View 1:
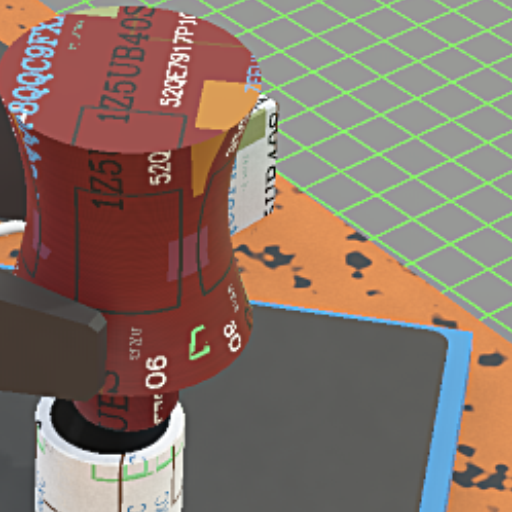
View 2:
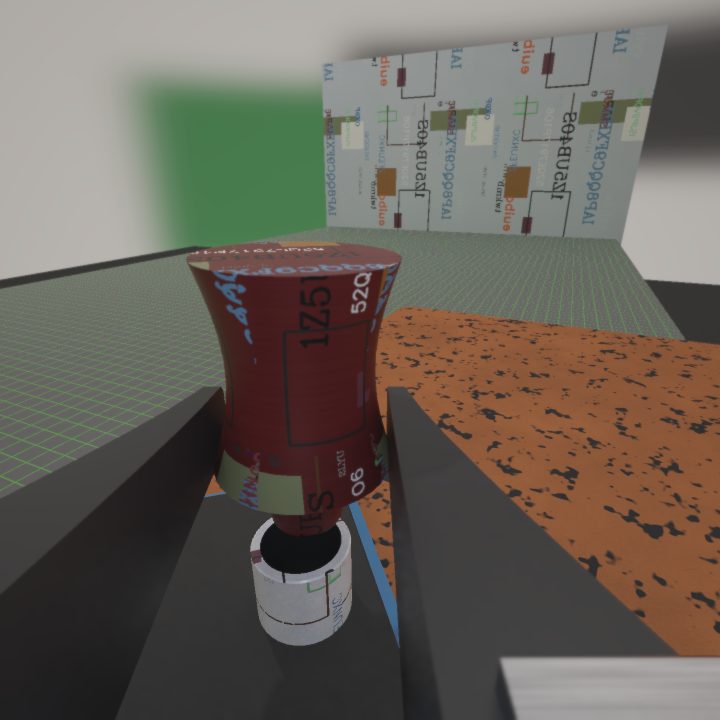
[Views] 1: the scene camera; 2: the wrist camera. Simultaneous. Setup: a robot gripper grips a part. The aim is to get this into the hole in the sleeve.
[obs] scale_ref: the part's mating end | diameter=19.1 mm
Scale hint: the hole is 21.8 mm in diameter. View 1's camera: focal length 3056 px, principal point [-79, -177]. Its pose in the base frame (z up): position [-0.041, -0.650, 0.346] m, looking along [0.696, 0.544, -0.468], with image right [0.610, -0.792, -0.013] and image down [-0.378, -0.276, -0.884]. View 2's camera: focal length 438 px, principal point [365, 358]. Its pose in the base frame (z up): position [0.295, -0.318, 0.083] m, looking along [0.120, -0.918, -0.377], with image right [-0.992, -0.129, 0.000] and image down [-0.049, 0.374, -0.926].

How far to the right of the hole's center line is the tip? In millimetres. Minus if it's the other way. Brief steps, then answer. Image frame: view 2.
Tip at [307, 511], hole at [301, 540]
Gap along the axis ≈ 6.5 mm
Pushed straight in, it lands at [308, 530]
Its miss has a component of 8.0 px to the right
Scale that way ≈ 3.72 px/mm
Offset = 8.0 / 3.72 = 2.2 mm
So: 2.2
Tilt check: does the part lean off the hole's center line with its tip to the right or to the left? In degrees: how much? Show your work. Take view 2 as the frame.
Tip at [307, 511]
50 mm back along its center line: [300, 337]
If it were straight, that would be at [296, 337]
The difference has a component of 4.2 px to the right
At about 4.43 px/mm, that's 4.2 / 4.43 = 0.9 mm
Its back end leans asin(0.9 / 50) = 1° that way, so its tip points to the left
So: 1 deg left
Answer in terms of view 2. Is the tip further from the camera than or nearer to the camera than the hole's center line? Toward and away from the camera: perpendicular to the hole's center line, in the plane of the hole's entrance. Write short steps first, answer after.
View 2: tip at [307, 511], hole at [301, 540]
View 1: tip at [125, 397], hole at [110, 415]
Let g be the gap along the axis, d the offset away from view 2's camera, and s the offset to the right in view 2
s ≈ 2.2 mm
In view 2 it looks 7.0 mm out along the axis: 0.72 g + 0.7 d - 0.01 s = 7.0
In view 1 it looks 2.6 mm across the axis (right is positive): 0.96 d - 0.28 s = 2.6
Solving: g = 6.5 mm, d = 3.4 mm
So: further
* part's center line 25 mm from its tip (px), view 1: [126, 285]
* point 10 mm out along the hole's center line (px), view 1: [110, 371]
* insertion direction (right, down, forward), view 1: [0.01, 0.88, 0.47]
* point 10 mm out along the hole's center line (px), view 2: [299, 510]
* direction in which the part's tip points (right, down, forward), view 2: [-0.02, 0.93, 0.38]
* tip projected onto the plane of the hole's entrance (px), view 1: [124, 426]
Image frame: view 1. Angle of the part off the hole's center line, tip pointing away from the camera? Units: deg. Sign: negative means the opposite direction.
1
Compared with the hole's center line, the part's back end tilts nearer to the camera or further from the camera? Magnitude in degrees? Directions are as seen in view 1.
1 deg nearer
